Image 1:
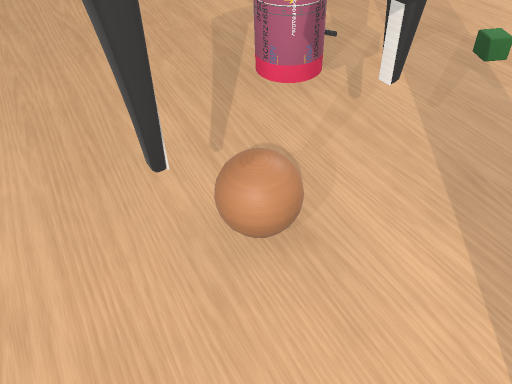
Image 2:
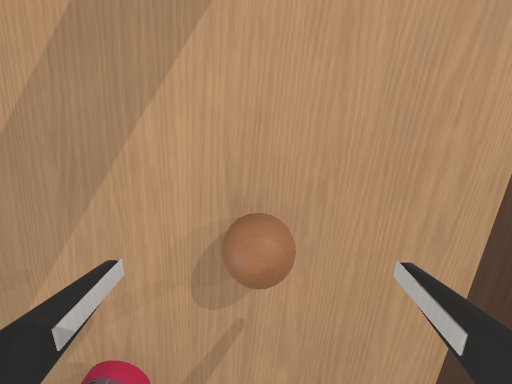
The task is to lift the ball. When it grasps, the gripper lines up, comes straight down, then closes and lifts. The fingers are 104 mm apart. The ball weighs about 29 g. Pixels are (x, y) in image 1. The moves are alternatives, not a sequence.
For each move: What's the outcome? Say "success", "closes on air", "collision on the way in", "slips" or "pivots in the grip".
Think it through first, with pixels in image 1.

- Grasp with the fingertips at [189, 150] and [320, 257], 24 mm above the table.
Way in: clear.
The fingers overlap it by 21 mm from their tips.
Width at the pads: 43 mm
Once gripped, the pads press on it about 20° from head-on.
Weight: about 29 g
Center of mass: [259, 193], 8 mm horizontally from the middle of where it's gripped
The pads can hold that.
Answer: success

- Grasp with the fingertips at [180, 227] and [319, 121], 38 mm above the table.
Way in: clear.
The fingers overlap it by 7 mm from their tips.
They meet a corner or a slope.
That's too steep for friction to hold.
Answer: slips
